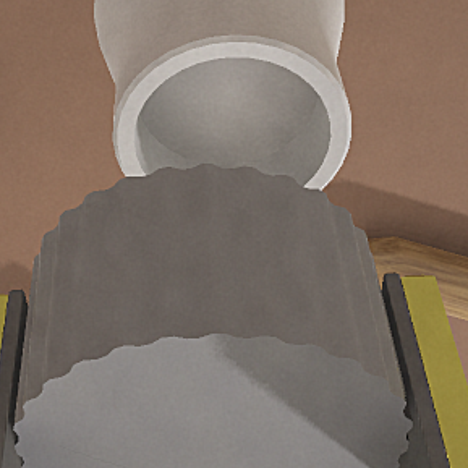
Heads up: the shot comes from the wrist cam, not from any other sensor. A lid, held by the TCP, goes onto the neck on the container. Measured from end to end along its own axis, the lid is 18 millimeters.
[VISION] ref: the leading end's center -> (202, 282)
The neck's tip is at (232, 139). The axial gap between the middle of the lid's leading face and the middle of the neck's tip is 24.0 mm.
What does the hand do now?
Tilt the lid's tail end 7° to the near side, pivoting on its leading end. Shift the lid 4.8 mm right. Then guide it straight on.

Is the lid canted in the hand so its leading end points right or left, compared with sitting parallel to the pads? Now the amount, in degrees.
0°
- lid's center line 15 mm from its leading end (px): (209, 412)
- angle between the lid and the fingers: 0°
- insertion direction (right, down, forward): [0.01, -0.56, 0.83]
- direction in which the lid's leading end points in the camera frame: [0.00, -0.65, 0.76]
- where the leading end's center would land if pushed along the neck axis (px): (194, 143)
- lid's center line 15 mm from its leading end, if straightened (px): (208, 402)
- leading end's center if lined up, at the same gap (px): (246, 278)
